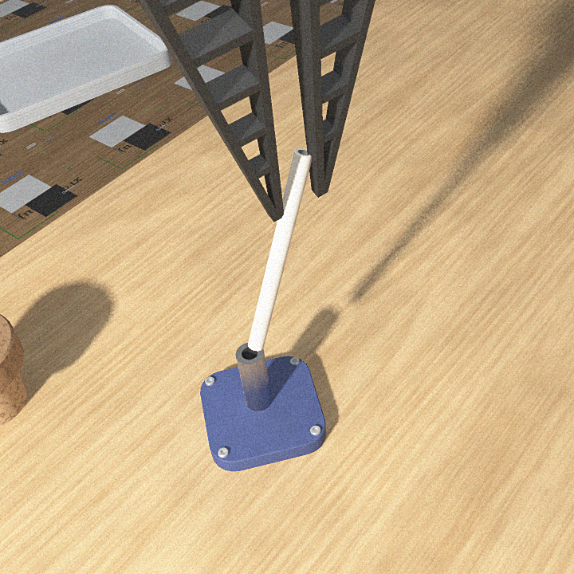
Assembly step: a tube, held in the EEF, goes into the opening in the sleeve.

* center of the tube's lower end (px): (255, 345)
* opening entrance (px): (249, 353)
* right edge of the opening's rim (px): (258, 351)
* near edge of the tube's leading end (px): (257, 351)
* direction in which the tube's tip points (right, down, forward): [-0.21, 0.81, 0.55]
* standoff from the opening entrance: 11 mm
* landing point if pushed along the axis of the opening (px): (258, 362)
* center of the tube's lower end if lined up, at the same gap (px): (246, 336)
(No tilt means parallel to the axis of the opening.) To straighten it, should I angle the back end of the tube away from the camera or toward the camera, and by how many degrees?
Toward the camera, 8 degrees
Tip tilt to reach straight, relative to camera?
8° away from the camera.
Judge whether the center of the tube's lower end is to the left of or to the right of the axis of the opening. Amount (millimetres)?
right, 3 mm
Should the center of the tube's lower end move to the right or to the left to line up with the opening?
left
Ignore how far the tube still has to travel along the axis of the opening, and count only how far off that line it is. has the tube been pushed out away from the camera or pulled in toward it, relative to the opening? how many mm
pulled in toward the camera, 6 mm
